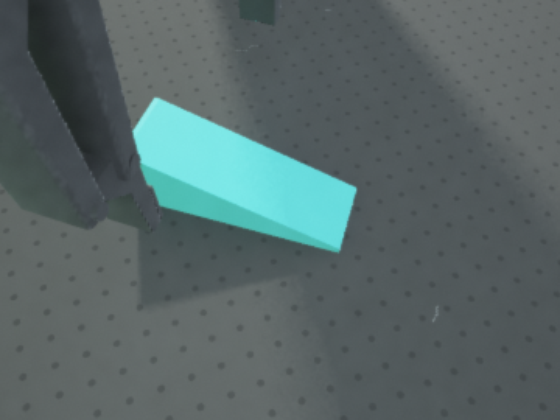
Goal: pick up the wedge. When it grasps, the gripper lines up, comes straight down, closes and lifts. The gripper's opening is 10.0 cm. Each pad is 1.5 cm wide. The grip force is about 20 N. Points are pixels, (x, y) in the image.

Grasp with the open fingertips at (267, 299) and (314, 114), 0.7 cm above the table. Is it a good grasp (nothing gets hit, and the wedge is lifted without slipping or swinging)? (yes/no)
yes
